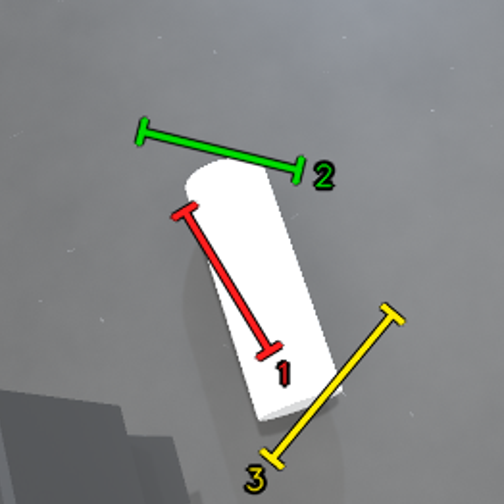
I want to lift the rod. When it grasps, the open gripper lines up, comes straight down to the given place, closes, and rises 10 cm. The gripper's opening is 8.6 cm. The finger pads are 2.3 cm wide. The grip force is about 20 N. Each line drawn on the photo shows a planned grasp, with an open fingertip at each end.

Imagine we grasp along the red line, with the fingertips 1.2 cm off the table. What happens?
A finger hits the rod on the way in.
